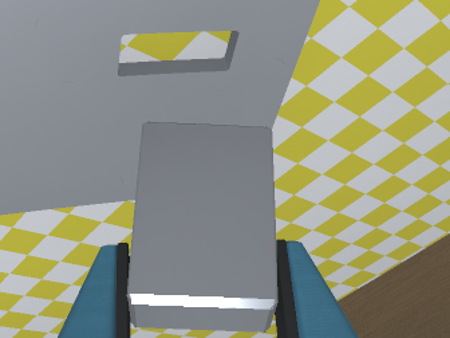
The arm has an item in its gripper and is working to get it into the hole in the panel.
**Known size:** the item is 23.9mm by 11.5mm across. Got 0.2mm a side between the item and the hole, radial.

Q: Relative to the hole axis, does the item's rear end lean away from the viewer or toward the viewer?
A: Toward

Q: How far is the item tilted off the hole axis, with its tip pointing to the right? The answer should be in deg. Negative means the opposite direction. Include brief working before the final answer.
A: Tip at (206, 139)
30 mm back along its center line: (202, 278)
If it were straight, that would be at (246, 276)
The difference has a component of 42.6 px to the left
At about 5.93 px/mm, that's 42.6 / 5.93 = 7.2 mm
Its rear end leans asin(7.2 / 30) = 14° that way, so its tip points to the right
Answer: 14

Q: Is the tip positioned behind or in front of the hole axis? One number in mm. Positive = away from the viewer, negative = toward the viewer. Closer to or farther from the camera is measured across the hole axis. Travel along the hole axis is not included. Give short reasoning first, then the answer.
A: Tip at (206, 139), hole at (177, 53)
Gap along the axis ≈ 21.4 mm
Pushed straight in, it lands at (183, 61)
Its miss has a component of 9.8 px away from the viewer
Scale that way ≈ 3.31 px/mm
Offset = 9.8 / 3.31 = 3.0 mm
Answer: 3.0

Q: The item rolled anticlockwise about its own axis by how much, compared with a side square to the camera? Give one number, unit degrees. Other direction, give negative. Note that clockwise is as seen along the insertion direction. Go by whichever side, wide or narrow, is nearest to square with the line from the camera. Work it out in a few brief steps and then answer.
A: Across its tip, its midline runs from (147, 137) to (264, 142)
Square to the camera, that would run from (148, 138) to (264, 141)
So it's rolled about 1° clockwise
Answer: -1

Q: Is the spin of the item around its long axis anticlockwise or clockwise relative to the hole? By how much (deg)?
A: Anticlockwise, 8 degrees

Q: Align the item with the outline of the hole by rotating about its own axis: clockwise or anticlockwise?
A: Clockwise
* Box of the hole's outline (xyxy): [117, 30, 239, 76]
